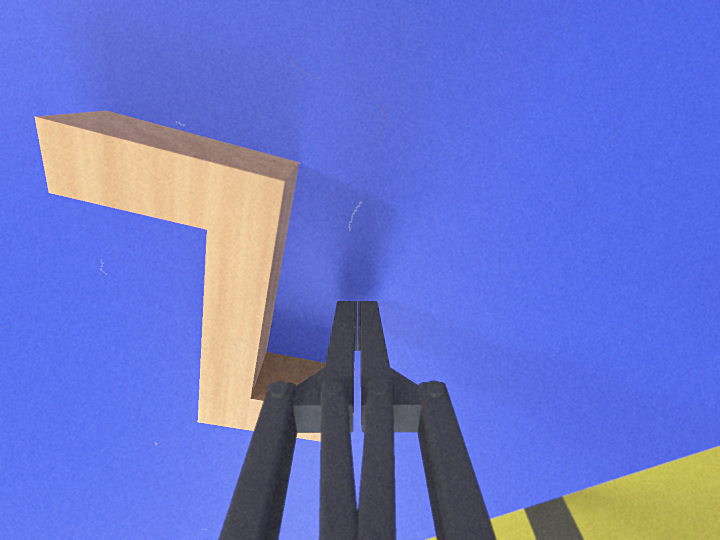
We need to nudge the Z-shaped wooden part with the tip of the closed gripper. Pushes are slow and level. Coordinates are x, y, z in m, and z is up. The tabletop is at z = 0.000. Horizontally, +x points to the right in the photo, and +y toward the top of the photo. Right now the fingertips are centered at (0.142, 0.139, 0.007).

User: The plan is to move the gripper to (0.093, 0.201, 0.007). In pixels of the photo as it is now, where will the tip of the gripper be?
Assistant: (201, 150)

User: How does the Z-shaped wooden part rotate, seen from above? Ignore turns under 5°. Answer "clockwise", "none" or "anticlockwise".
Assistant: anticlockwise

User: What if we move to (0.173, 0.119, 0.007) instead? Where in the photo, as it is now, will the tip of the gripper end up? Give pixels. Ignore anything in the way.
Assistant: (428, 349)
